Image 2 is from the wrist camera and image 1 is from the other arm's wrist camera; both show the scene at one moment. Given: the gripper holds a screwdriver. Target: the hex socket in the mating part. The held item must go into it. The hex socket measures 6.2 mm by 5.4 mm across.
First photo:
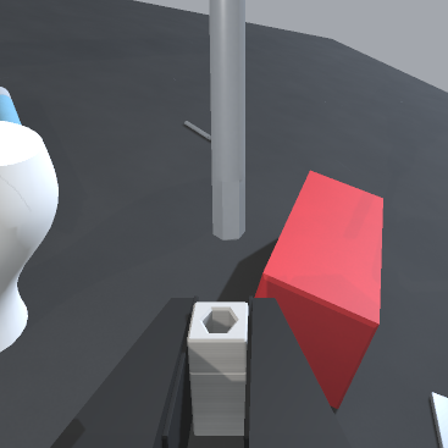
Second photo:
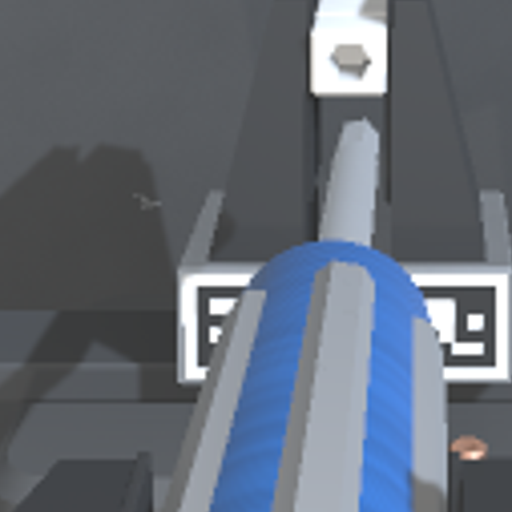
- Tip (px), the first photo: [229, 234]
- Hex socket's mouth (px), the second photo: [348, 63]
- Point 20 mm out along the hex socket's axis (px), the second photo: [339, 123]
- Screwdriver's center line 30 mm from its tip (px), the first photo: [227, 48]
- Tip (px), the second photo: [359, 138]
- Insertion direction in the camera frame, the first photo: [0.00, 0.94, 0.33]
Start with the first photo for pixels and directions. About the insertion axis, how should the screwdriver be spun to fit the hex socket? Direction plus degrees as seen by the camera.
CW 12°
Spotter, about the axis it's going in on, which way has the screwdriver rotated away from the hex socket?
Counterclockwise
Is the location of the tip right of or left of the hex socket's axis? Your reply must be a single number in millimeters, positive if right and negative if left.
2.2
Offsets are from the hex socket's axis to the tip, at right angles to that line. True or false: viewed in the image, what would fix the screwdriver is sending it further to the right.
False
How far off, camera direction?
2.3 mm too close to the camera.
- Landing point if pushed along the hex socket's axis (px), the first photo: [231, 328]
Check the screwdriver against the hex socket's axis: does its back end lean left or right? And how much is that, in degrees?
Right, 1°
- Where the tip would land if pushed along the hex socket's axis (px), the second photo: [365, 77]
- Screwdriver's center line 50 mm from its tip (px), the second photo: [336, 300]
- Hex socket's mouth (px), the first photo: [219, 319]
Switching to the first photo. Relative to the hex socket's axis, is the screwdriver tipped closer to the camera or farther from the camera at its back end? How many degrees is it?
Farther, 8°
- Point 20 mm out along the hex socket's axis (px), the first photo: [215, 225]
